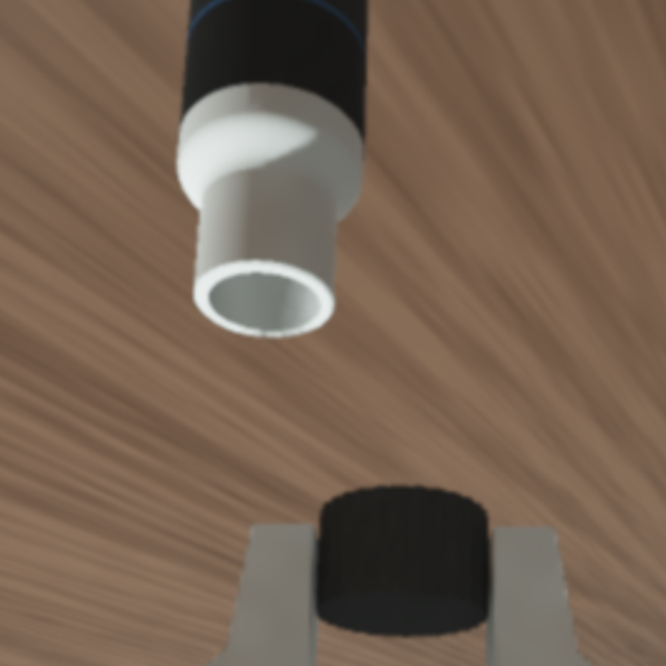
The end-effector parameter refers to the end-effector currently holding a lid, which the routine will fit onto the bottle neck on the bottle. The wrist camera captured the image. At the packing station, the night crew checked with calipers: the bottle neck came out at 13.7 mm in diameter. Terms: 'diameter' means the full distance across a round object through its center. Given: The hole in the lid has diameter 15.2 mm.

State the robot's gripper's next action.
Shift the lid 15.3 mm to the left and 18.0 mm nearer to the camera. Then guide it straight on.
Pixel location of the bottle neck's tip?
(264, 303)
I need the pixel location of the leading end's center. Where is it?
(404, 516)
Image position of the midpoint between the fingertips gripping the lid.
(403, 540)
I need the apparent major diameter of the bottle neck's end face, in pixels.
139 px
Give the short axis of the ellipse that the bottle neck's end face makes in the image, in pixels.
73 px
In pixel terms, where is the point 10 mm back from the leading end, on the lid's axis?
(401, 602)
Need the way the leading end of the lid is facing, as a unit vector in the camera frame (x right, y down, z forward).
[0.03, -0.96, 0.29]
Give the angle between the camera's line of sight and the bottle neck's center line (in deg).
60°
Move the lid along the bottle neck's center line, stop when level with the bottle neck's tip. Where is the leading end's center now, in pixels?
(405, 391)
